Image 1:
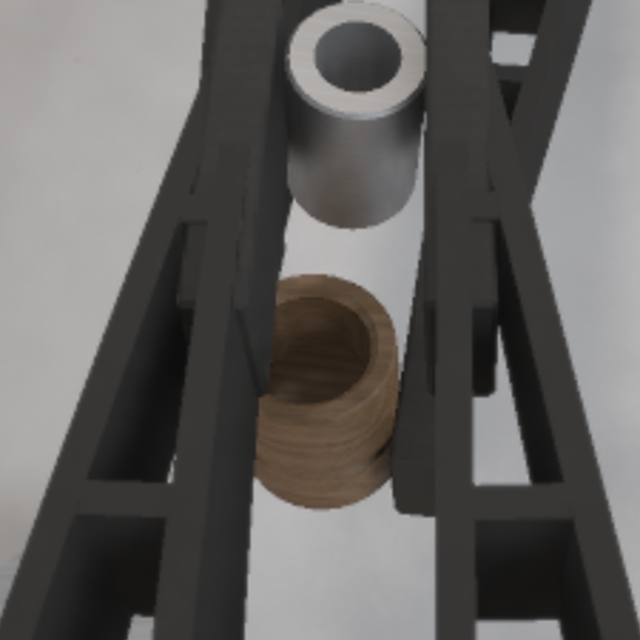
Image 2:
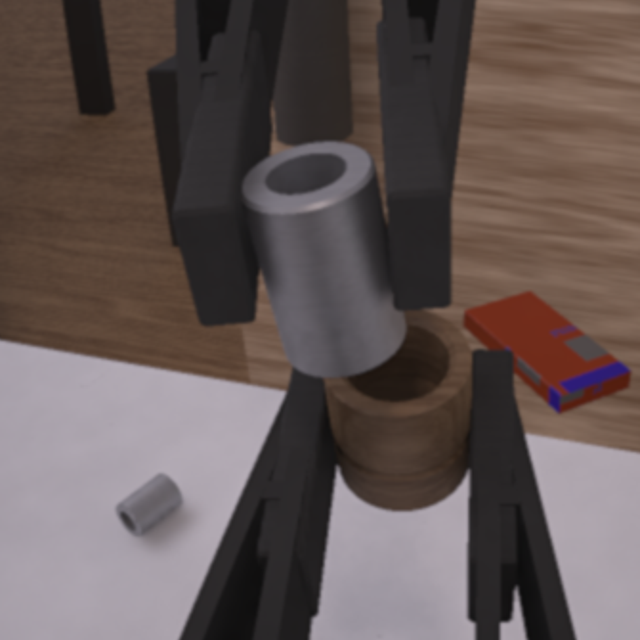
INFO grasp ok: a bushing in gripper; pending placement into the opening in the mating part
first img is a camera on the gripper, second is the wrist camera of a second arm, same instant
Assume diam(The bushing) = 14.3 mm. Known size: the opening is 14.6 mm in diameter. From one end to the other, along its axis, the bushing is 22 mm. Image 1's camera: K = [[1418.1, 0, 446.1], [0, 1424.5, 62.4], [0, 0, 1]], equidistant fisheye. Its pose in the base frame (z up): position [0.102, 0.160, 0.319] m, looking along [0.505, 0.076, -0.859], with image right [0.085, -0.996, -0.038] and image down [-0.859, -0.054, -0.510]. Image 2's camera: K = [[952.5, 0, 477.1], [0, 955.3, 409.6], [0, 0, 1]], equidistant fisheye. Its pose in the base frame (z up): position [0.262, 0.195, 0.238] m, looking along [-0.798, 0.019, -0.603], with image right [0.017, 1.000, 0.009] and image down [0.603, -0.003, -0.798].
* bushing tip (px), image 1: (351,172)
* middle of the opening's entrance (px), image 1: (307,345)
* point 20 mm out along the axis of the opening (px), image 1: (289,242)
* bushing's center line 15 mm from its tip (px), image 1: (355,94)
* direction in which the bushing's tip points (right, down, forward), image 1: [-0.08, 0.59, 0.80]
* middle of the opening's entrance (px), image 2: (396,357)
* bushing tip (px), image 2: (344,336)
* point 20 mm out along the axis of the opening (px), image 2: (388,244)
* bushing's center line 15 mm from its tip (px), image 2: (318,226)
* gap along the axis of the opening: 16.7 mm
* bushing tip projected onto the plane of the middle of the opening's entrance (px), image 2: (356,427)
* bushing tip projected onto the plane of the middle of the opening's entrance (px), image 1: (361,260)

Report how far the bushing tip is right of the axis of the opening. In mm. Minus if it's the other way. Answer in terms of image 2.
-6.2

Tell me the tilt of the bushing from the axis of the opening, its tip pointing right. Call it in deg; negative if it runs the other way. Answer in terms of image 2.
+6

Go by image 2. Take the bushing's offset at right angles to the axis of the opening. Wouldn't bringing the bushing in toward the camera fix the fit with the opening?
No

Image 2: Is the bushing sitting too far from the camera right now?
No

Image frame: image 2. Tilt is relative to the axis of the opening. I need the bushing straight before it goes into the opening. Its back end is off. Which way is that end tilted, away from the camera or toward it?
Away from the camera.

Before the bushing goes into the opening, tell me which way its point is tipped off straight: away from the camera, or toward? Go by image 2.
Toward

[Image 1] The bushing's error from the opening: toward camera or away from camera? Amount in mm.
Away from camera, 10.8 mm.

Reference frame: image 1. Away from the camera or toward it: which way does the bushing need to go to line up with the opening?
toward
